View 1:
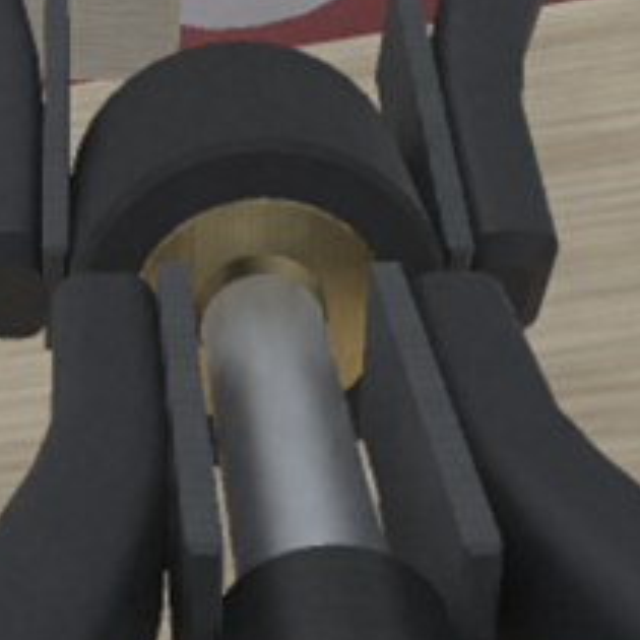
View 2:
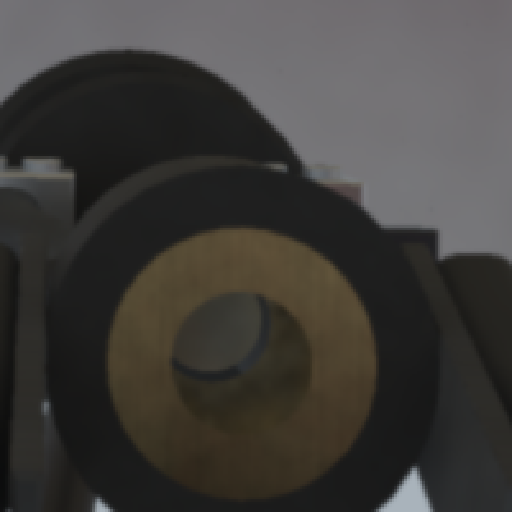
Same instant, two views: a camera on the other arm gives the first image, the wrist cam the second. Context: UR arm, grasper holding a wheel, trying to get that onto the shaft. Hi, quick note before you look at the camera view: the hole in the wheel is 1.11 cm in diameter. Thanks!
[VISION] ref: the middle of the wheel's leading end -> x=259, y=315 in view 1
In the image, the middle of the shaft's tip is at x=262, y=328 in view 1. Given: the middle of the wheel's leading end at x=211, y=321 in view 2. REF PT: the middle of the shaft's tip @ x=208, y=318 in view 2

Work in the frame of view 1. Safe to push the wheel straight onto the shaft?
Yes. It's lined up and straight, so push it straight on.
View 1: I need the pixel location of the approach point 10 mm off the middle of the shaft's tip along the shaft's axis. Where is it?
x=250, y=267
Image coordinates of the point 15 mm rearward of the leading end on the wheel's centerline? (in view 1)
x=242, y=228
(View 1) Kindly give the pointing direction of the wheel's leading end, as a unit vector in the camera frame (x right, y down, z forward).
[0.00, 0.34, -0.94]
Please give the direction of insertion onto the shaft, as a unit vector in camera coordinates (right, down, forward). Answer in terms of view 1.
[0.00, 0.34, -0.94]
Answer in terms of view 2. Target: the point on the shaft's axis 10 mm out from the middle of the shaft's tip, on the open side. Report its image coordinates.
x=221, y=335
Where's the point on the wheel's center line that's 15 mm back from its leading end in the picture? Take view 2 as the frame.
x=231, y=348
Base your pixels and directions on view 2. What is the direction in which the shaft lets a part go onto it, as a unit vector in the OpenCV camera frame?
[0.03, 0.07, 1.00]
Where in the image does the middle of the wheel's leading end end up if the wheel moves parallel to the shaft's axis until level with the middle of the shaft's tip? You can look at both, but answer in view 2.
x=208, y=318
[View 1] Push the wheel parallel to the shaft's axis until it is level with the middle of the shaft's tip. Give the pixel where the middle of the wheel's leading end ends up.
x=262, y=328
